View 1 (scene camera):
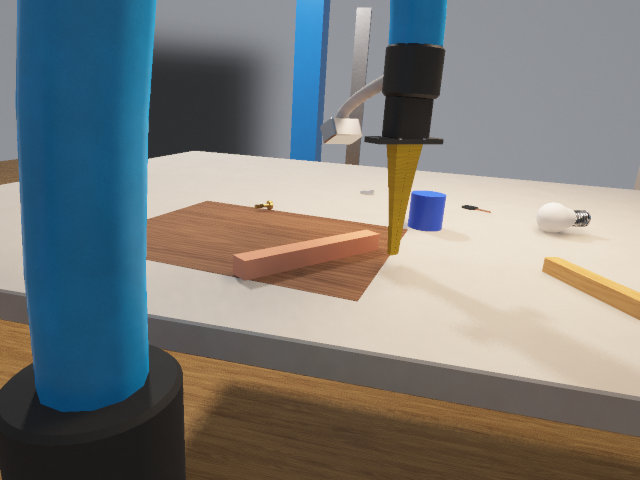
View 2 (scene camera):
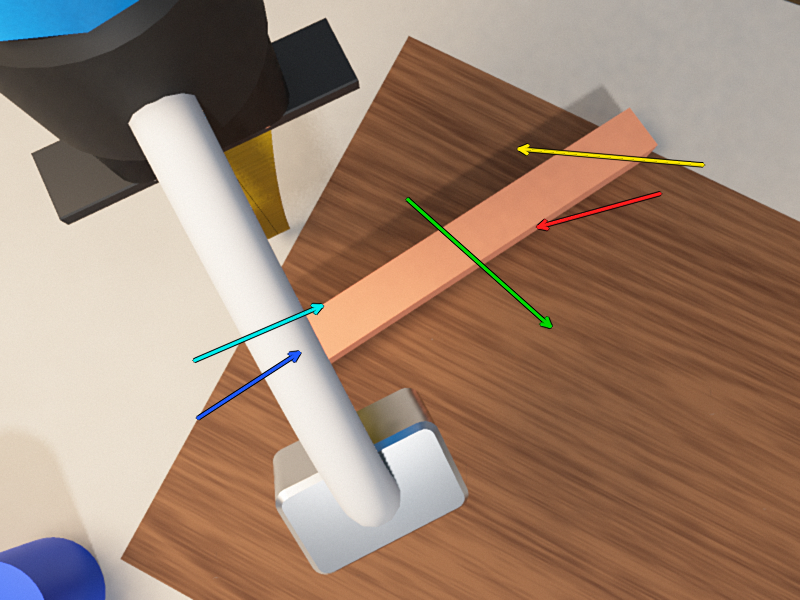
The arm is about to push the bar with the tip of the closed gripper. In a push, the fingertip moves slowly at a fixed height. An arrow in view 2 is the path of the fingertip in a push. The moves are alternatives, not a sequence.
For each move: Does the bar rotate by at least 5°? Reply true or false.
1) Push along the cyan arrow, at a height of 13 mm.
false
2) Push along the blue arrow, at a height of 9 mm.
false
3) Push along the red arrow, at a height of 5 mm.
false
